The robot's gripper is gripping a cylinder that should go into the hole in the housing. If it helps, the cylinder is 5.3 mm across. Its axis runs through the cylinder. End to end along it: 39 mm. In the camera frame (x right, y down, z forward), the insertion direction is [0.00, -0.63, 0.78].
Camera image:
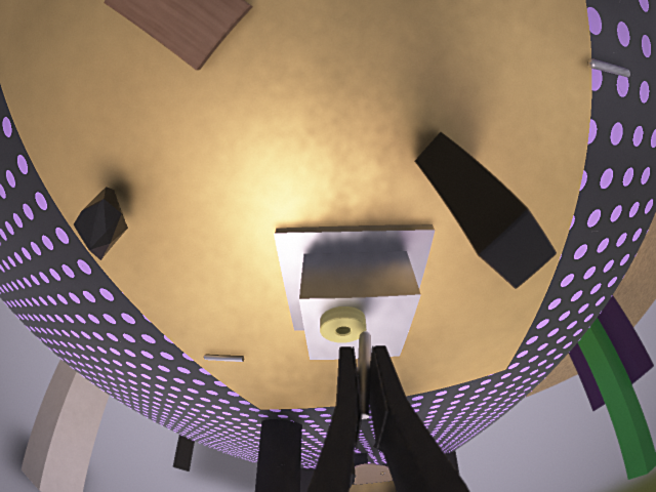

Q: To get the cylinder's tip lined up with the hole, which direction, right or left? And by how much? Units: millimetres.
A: Left, 10 mm
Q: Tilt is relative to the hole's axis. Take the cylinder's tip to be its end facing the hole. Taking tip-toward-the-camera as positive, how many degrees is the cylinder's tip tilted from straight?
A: -4.8 degrees
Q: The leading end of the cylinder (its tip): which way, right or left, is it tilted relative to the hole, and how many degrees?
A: Right, 6.3°
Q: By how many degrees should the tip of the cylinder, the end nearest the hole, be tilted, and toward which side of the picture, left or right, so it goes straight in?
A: 6.3° to the left
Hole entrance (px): (343, 331)
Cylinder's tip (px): (365, 332)
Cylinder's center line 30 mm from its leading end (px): (362, 394)
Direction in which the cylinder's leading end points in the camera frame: [0.11, -0.57, 0.82]
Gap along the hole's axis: 2 mm
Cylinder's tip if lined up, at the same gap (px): (343, 334)
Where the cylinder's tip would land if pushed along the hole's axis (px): (364, 329)
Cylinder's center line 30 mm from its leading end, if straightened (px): (371, 396)
